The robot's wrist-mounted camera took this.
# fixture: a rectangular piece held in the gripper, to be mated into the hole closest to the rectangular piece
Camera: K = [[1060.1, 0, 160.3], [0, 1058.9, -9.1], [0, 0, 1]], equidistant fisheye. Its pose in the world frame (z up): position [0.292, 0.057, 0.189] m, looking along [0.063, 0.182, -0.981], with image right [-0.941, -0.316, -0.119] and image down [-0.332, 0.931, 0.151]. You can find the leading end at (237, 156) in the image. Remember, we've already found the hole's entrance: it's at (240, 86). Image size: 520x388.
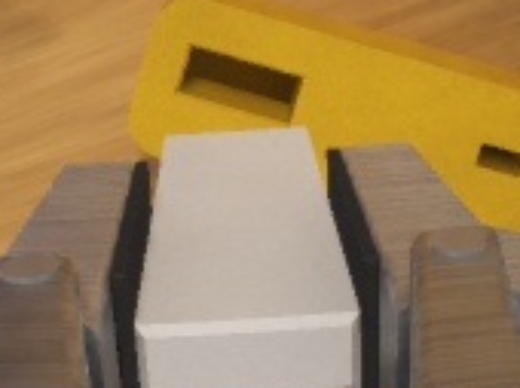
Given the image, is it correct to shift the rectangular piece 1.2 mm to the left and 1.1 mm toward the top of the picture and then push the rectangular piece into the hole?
No. Tilt the rectangular piece's back end 4° to the left, pivoting on its leading end. Roll it 20° clockwise, as seen from its back end. Then make that move, and push it straight in.
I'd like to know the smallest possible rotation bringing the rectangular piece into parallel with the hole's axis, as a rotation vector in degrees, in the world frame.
[-1, 4, 0]
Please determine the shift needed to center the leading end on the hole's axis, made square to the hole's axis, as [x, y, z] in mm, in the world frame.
[1.4, -0.7, 0.0]
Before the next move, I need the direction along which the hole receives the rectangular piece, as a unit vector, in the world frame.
[0.00, 0.00, -1.00]
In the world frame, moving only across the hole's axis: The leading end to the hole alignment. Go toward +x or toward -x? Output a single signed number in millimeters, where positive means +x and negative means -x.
1.4
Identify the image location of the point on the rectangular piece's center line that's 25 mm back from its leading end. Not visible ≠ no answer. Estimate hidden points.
(241, 224)
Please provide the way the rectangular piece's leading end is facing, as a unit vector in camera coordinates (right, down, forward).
[0.05, -0.15, 0.99]
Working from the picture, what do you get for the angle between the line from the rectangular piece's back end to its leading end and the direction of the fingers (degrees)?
0
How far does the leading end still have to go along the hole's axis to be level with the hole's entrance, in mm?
Unclear when looking along the axis: probably 21 to 40 mm. A look from the side would help.
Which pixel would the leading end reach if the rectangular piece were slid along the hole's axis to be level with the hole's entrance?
(247, 92)
